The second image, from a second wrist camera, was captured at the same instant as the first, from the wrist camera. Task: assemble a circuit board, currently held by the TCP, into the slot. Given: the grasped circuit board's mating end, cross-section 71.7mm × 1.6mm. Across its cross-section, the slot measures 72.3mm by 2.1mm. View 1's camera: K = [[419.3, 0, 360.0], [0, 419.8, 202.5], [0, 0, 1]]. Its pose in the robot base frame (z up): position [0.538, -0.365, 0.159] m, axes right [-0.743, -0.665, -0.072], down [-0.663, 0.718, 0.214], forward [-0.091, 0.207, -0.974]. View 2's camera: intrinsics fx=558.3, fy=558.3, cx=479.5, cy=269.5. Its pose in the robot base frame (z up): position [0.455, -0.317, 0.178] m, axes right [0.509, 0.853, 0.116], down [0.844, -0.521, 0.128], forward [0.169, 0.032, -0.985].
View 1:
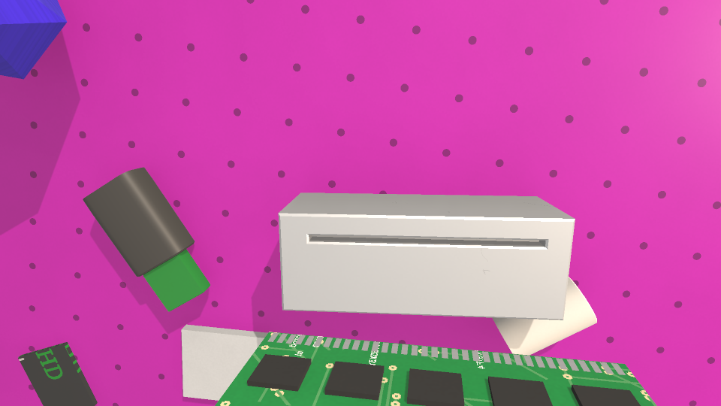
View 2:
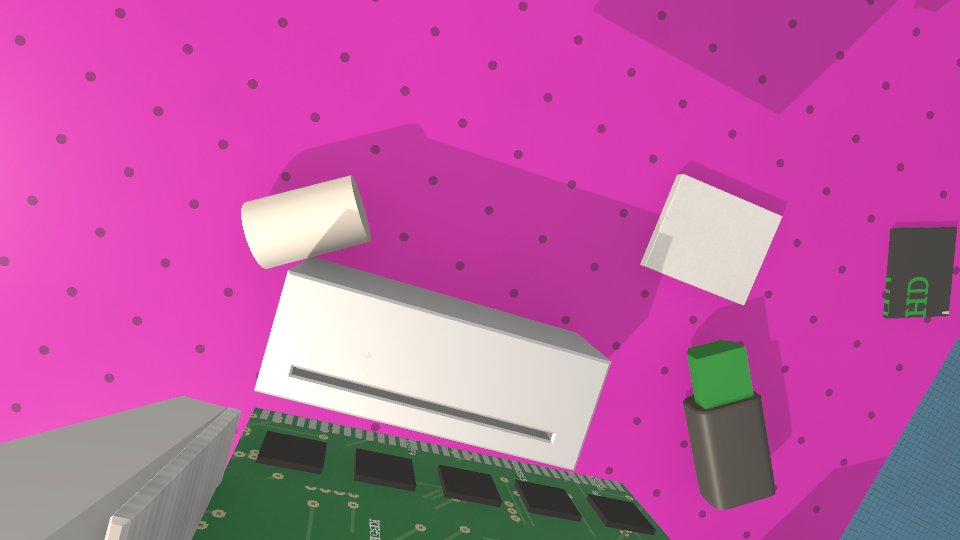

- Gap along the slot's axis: 45.3 mm
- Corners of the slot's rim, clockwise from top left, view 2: [296, 368], [550, 433], [548, 440], [294, 375]
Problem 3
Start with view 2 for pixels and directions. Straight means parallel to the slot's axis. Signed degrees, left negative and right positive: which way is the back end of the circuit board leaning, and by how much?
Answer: +5°
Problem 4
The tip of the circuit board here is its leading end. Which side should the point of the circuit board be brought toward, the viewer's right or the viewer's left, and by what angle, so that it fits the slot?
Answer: The viewer's right, 5°
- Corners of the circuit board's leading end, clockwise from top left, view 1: [275, 331], [616, 362], [615, 369], [276, 338]
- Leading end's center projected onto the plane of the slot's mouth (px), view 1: [420, 269]
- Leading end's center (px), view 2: [452, 451]
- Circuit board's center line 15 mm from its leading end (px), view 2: [466, 495]
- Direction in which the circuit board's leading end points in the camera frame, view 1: [0.16, -0.21, 0.96]
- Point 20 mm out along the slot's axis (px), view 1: [431, 264]
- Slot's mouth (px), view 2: [426, 405]
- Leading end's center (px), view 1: [435, 349]
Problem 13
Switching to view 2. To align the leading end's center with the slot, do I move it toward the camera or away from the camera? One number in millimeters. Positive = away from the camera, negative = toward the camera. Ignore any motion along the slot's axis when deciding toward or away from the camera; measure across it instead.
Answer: 7.9
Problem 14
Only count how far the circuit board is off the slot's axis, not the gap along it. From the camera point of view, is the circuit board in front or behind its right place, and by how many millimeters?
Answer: In front, 7.9 mm
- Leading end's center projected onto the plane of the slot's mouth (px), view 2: [440, 375]
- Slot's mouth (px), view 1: [425, 241]
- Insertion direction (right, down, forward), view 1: [0.07, -0.21, 0.97]
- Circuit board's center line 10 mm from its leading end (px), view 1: [435, 379]
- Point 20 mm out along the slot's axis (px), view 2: [428, 437]
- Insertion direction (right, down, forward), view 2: [-0.12, -0.13, 0.99]
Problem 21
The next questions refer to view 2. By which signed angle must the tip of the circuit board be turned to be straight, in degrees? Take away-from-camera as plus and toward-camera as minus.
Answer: +2°
